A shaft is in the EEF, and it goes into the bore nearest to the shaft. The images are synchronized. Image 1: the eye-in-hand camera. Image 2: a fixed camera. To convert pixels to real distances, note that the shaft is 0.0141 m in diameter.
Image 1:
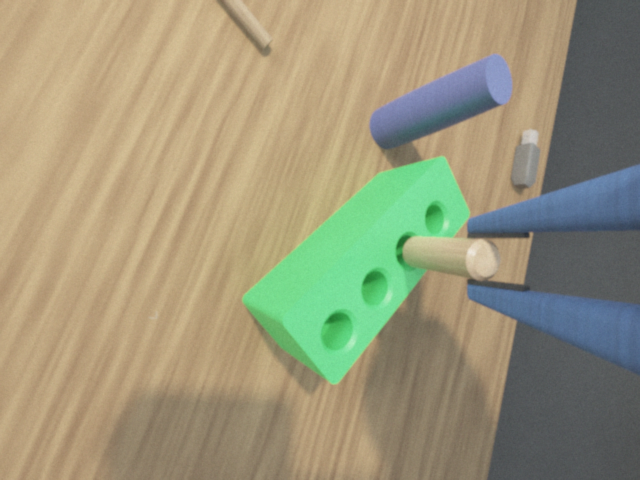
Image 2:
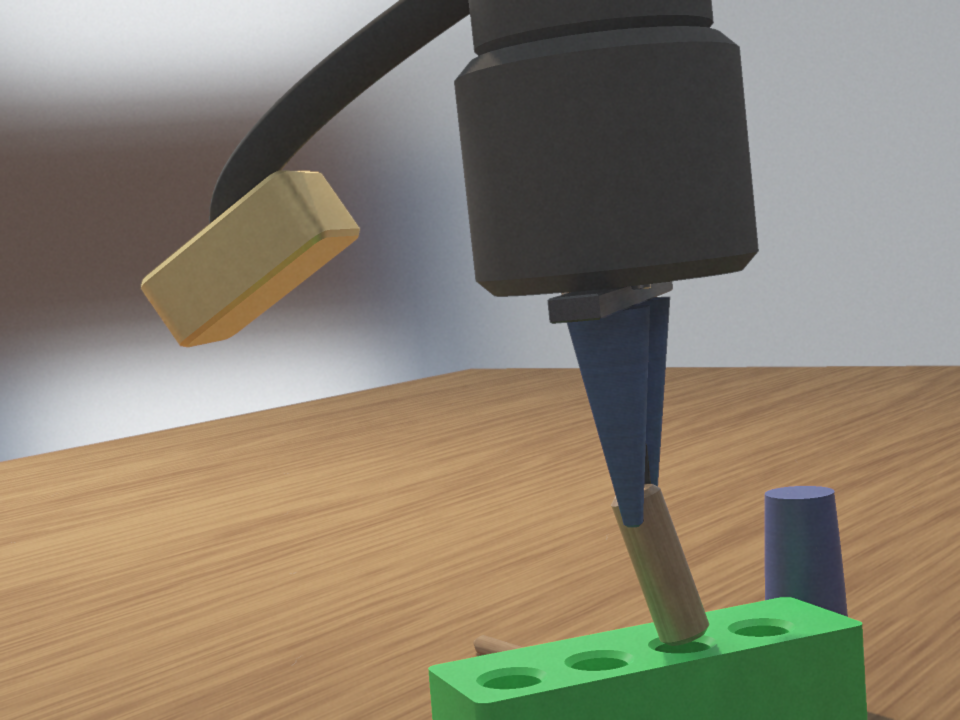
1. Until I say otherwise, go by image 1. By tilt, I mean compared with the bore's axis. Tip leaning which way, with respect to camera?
Away from the camera.
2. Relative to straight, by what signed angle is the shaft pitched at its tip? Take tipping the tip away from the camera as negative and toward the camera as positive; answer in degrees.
-16°
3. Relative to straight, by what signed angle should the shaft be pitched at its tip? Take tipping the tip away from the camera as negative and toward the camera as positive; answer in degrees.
+16°
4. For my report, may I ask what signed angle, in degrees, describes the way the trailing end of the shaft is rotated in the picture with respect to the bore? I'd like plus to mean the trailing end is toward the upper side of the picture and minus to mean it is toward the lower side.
-3°
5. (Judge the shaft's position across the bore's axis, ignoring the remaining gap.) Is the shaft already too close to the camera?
No
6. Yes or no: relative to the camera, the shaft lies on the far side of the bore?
Yes
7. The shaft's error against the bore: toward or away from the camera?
Away
